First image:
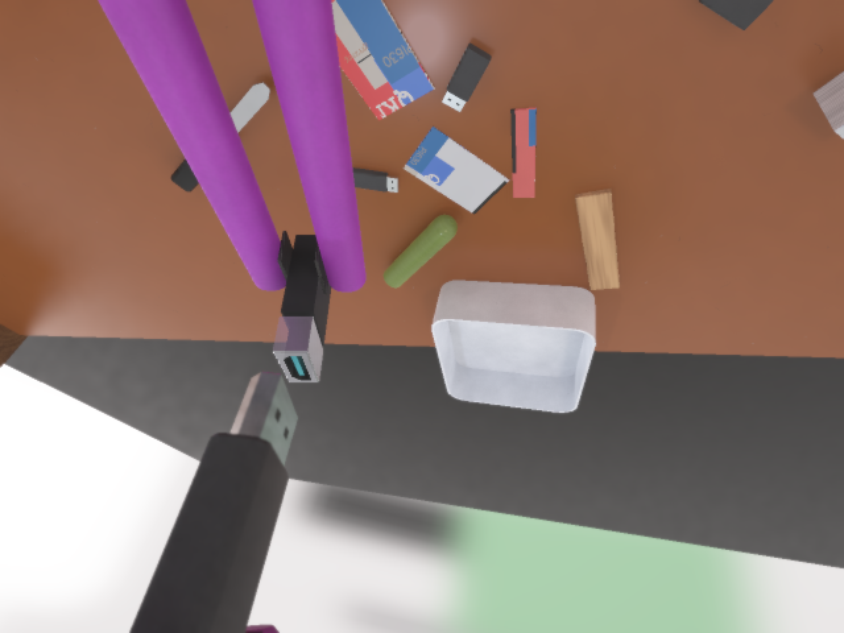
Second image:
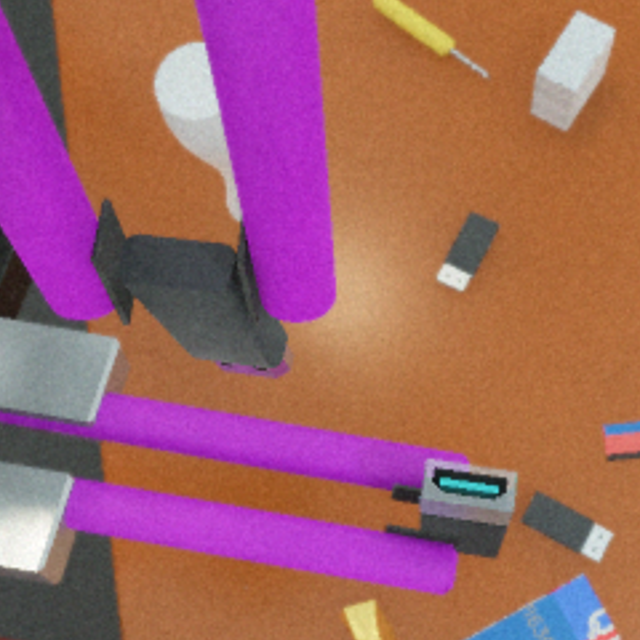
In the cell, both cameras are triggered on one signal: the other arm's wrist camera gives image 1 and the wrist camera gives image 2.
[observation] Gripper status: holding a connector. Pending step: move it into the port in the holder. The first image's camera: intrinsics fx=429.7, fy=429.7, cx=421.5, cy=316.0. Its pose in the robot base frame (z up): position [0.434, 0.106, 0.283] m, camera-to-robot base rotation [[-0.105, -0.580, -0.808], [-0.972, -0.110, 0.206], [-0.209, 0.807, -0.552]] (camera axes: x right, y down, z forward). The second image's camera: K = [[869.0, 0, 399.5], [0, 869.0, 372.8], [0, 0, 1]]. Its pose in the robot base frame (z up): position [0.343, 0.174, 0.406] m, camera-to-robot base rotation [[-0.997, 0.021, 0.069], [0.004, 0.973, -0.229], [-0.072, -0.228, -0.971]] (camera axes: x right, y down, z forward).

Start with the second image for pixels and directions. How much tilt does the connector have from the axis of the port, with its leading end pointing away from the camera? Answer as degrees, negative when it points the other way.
5
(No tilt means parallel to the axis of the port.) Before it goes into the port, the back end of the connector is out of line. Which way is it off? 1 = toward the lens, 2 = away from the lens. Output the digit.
1
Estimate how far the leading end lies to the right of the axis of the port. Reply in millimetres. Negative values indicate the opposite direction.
-36.0
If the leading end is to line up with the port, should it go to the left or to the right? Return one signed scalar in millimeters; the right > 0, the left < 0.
36.0
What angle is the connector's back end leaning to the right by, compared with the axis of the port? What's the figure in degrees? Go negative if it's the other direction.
-6
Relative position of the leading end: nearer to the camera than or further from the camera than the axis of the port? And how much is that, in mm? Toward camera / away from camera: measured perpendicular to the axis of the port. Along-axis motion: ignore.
further, 19.6 mm
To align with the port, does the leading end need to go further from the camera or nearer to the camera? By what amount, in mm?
nearer, 19.6 mm
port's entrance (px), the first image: (297, 368)
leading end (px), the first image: (275, 394)
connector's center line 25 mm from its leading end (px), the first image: (205, 600)
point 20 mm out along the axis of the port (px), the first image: (284, 448)
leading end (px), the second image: (253, 363)
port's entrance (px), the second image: (469, 484)
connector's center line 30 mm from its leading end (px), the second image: (196, 289)
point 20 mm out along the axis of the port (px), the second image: (476, 447)
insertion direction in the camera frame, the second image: [0.01, 0.43, 0.90]
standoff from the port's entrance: 23.3 mm
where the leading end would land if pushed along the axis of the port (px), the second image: (272, 414)
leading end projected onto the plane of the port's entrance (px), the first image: (298, 268)
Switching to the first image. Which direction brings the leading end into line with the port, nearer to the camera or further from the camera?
further
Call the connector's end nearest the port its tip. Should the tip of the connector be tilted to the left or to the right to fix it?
The tip should be tilted to the left.
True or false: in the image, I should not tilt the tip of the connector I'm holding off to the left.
False
